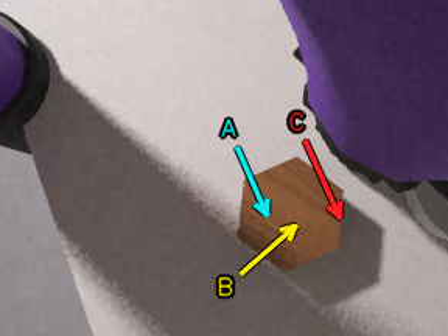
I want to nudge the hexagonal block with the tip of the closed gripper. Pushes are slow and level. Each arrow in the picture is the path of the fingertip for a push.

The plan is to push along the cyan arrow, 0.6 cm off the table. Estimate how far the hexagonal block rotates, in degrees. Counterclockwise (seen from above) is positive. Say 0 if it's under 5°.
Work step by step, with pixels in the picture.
The push goes from (237, 148) to (266, 214).
In the picture, it goes mostly down.
The center of mass is at (290, 214).
The push's line passes left of the center of mass.
Pushing down, left of the center of mass, turns it counterclockwise.
Answer: 26
